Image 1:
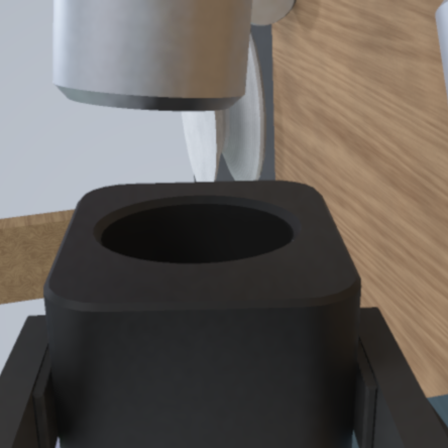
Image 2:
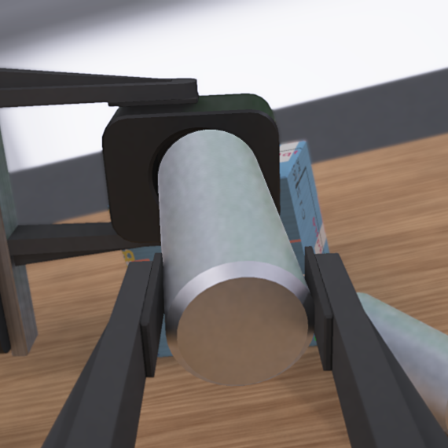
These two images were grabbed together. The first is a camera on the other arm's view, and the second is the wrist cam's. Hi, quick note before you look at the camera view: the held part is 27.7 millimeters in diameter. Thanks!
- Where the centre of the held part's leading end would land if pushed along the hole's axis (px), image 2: (209, 156)
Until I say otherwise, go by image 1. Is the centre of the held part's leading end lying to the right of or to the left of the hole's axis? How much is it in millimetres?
Left, 6.4 mm
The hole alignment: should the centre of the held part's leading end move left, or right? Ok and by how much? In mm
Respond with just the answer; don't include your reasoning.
Right, 6.4 mm
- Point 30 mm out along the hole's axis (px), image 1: (191, 15)
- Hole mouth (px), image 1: (196, 225)
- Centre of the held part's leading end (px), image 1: (149, 101)
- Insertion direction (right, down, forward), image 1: [0.03, 0.91, 0.41]
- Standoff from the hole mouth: 18.0 mm
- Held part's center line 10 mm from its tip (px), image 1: (152, 29)
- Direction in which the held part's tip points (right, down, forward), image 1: [-0.06, 0.95, 0.32]
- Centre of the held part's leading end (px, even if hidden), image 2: (208, 175)
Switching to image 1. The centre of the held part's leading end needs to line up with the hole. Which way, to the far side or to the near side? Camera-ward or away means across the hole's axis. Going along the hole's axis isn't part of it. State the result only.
Near side
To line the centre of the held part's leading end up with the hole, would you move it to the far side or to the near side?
Near side
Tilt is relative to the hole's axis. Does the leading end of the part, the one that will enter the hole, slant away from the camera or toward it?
toward
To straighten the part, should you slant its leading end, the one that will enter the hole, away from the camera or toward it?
away
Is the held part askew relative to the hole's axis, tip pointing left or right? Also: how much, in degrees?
Left, 5°
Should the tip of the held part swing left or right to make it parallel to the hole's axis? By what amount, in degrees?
Right, 5°
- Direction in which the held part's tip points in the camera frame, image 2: [-0.09, -0.47, 0.88]
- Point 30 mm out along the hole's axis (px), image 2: (196, 214)
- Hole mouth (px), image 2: (199, 177)
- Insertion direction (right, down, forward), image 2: [0.01, -0.40, 0.92]
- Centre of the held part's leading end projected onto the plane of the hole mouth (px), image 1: (154, 219)
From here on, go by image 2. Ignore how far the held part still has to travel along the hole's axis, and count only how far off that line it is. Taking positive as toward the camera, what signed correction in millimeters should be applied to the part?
-6.8 mm
